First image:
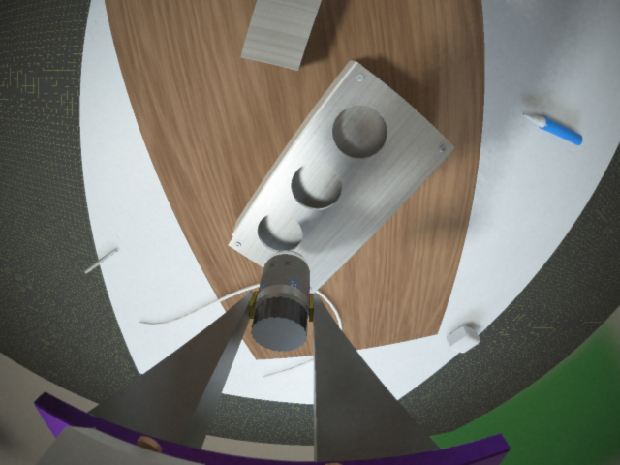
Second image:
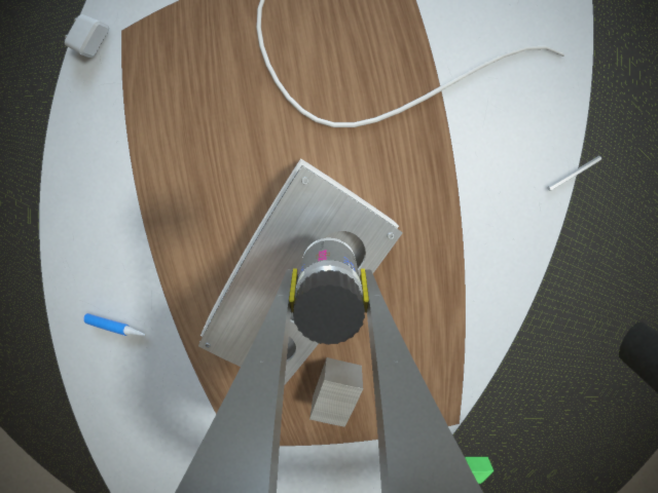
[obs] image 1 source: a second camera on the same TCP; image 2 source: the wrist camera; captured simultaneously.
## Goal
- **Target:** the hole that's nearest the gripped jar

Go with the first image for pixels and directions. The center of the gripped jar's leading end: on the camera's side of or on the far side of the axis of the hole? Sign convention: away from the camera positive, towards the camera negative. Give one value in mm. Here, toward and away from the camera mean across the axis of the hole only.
3
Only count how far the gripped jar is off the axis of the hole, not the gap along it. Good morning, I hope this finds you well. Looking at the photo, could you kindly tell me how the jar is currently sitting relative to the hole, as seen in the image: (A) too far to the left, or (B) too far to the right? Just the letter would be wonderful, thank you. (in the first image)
B
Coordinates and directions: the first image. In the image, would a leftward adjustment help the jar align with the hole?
Yes
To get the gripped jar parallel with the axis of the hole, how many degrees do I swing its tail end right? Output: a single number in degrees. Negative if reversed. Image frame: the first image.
-6
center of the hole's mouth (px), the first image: [279, 233]
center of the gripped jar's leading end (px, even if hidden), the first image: [287, 266]
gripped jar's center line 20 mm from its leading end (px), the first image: [284, 290]
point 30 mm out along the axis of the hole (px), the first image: [268, 261]
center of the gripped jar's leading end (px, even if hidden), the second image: [329, 261]
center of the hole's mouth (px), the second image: [341, 255]
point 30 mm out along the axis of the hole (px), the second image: [349, 277]
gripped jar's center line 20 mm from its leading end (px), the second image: [329, 279]
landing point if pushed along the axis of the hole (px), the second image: [324, 245]
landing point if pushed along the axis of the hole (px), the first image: [294, 243]
